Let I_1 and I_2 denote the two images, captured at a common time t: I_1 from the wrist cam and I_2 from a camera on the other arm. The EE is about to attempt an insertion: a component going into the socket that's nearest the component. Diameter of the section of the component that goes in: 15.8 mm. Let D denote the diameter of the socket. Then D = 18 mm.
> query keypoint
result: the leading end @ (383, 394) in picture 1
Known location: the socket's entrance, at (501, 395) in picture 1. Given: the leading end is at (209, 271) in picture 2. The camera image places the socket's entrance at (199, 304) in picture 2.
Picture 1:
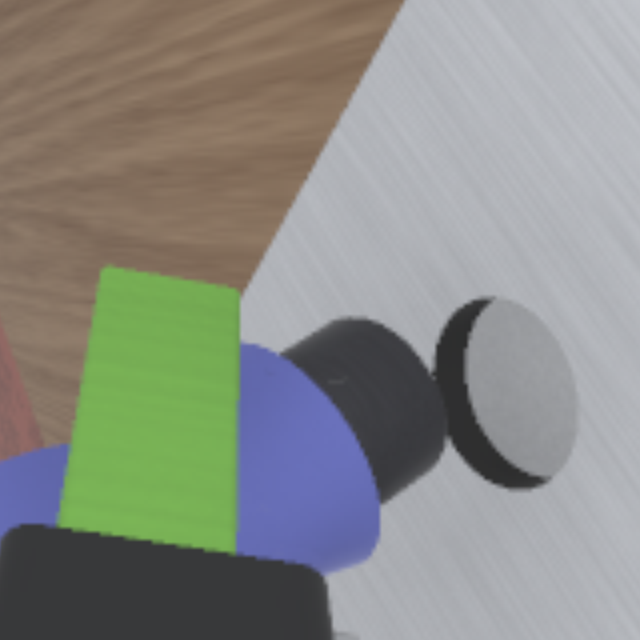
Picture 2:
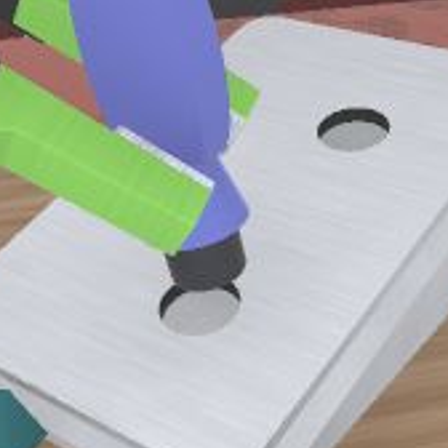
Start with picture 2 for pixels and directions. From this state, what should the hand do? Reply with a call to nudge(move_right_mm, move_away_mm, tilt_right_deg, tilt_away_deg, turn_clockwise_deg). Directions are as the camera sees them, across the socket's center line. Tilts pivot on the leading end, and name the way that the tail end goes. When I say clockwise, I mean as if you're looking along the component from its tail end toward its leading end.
nudge(-3.7, 2.1, 2, -14, 0)
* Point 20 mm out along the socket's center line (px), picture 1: (330, 451)
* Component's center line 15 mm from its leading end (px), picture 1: (258, 477)
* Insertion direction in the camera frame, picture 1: [0.82, -0.28, 0.50]
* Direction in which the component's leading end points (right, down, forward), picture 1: [0.75, -0.51, 0.42]
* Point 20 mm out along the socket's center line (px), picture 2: (182, 236)
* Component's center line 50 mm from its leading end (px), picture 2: (142, 29)
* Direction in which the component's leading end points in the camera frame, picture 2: [0.25, 0.80, 0.55]
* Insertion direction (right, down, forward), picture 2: [0.18, 0.65, 0.74]
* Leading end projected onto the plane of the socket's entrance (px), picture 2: (217, 307)
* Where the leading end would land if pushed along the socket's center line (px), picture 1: (472, 367)
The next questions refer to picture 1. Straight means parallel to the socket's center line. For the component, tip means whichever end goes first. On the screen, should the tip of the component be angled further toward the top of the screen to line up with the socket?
No
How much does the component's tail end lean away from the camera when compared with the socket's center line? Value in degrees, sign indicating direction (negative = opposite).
3.3
